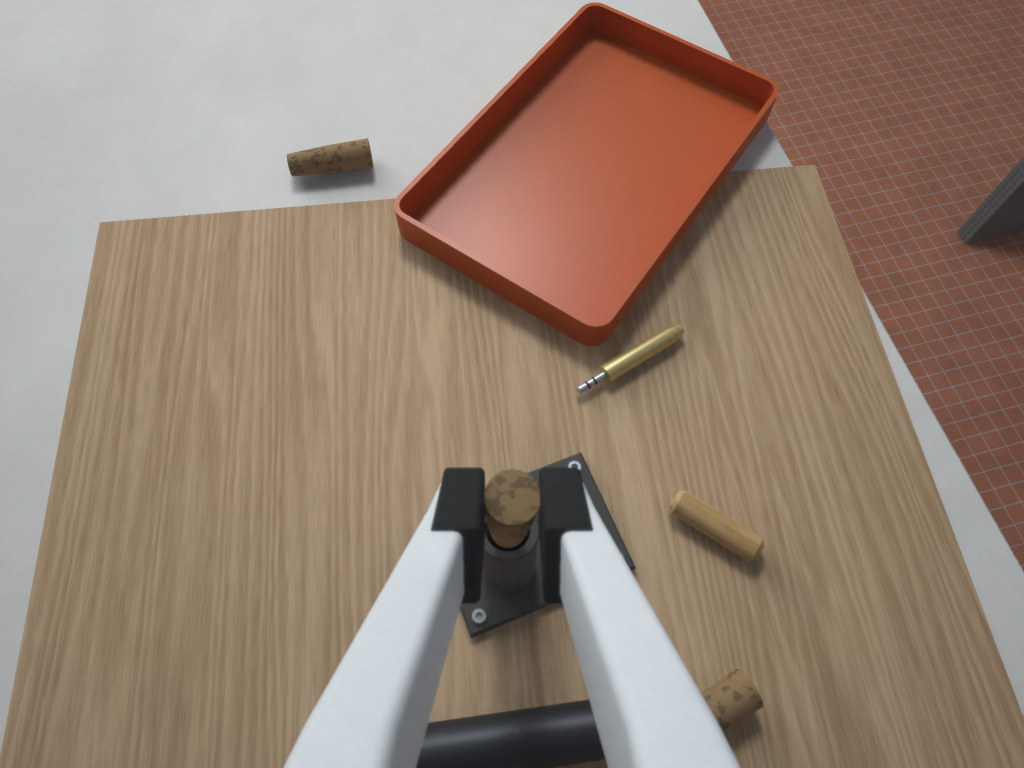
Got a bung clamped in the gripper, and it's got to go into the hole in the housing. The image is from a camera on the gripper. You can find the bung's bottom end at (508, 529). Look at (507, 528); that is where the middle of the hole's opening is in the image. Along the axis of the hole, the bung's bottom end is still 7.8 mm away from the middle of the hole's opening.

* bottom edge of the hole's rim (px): (507, 551)
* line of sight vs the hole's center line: 14 deg
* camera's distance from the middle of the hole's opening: 22.4 cm
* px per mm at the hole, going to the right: 3.2
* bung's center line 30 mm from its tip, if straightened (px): (507, 500)
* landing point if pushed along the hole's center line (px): (508, 536)
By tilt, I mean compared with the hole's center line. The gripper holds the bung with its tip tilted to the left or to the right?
The tip is tilted to the left.
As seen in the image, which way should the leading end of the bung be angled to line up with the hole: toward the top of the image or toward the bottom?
bottom
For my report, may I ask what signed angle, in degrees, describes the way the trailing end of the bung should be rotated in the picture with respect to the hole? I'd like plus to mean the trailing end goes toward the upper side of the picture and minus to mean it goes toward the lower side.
+3°
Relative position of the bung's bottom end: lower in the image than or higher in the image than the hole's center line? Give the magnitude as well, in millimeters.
lower, 2.2 mm
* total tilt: 3 deg
